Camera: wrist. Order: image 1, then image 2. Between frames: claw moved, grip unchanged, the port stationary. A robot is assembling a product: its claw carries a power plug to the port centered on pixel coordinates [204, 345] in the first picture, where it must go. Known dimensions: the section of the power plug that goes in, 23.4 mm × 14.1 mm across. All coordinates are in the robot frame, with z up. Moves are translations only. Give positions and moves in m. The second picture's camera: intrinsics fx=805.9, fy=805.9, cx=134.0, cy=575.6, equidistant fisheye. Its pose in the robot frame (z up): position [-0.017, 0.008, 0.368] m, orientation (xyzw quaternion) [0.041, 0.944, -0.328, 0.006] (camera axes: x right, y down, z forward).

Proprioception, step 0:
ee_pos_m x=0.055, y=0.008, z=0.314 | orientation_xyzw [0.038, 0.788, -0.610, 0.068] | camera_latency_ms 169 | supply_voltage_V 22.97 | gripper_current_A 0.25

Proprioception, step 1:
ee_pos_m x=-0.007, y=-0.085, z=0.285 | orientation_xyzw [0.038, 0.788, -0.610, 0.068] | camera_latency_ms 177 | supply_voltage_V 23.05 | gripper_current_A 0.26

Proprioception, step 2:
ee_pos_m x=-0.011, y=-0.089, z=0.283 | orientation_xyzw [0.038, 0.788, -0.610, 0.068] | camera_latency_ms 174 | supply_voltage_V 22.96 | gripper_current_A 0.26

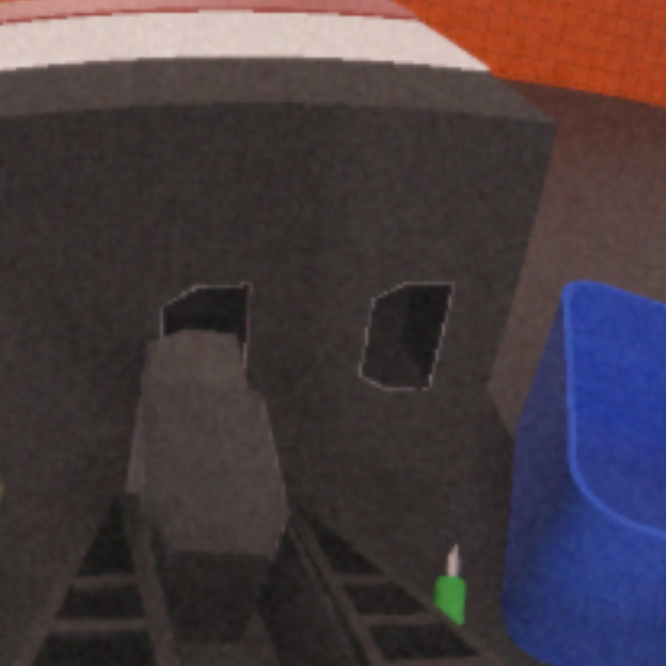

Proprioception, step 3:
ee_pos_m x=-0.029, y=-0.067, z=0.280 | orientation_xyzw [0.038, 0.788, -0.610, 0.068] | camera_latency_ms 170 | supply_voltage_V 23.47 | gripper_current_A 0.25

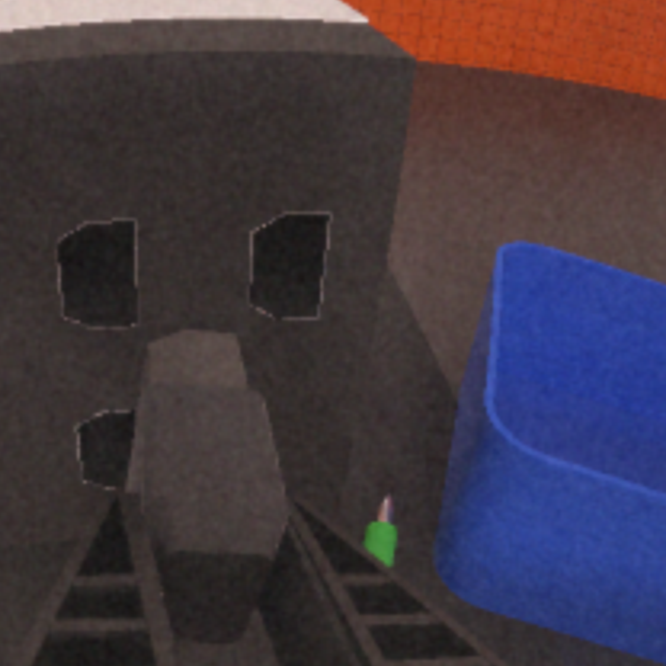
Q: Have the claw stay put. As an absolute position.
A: x=-0.029, y=-0.067, z=0.280
